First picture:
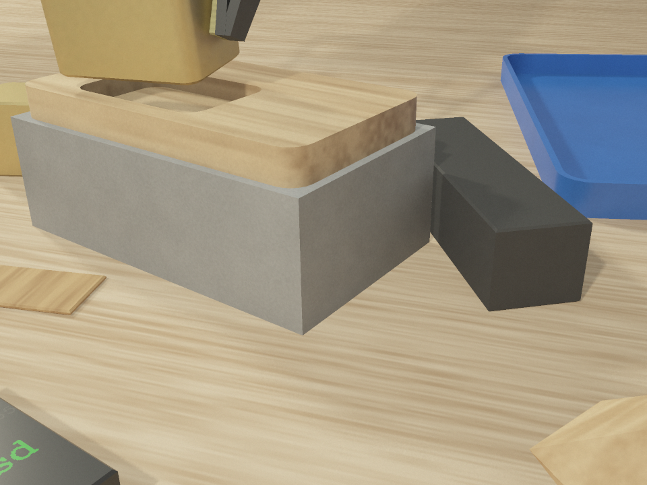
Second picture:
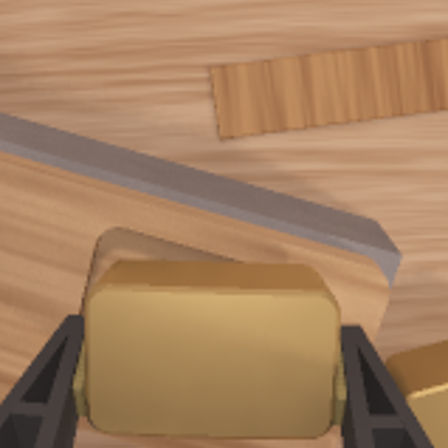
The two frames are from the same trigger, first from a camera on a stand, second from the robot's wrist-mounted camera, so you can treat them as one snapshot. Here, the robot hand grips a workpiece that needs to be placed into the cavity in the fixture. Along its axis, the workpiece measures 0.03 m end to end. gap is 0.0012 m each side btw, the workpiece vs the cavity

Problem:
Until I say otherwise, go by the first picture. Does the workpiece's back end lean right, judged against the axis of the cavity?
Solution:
no

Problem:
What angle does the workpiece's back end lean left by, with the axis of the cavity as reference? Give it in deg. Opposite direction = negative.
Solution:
+5

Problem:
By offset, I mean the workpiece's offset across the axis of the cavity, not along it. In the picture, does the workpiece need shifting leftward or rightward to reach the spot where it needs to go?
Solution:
It needs shifting rightward.

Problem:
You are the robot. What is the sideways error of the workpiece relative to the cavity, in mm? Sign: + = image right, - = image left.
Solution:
-5 mm

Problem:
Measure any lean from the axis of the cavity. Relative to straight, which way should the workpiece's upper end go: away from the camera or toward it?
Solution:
Its upper end should go away from the camera.

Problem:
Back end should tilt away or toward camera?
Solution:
away

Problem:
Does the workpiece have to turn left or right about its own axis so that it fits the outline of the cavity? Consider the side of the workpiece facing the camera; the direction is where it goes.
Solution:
left

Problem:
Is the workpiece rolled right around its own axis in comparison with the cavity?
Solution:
yes

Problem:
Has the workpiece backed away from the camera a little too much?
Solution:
Yes

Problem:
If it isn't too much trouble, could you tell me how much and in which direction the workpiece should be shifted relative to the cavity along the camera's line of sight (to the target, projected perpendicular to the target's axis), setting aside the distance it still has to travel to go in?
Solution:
3 mm toward the camera
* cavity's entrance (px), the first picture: [169, 88]
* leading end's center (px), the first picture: [151, 64]
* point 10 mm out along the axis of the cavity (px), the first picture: [166, 54]
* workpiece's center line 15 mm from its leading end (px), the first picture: [140, 13]
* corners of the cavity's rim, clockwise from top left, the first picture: [71, 87], [153, 66], [269, 88], [190, 114]
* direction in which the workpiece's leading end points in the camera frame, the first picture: [0.07, 0.85, 0.52]
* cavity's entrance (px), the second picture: [189, 316]
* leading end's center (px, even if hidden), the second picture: [212, 326]
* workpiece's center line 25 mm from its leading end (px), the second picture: [211, 359]
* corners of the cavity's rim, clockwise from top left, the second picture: [101, 220], [313, 280], [273, 403], [70, 347]
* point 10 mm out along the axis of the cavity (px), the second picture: [186, 331]
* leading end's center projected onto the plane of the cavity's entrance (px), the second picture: [213, 316]
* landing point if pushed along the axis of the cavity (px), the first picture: [153, 86]
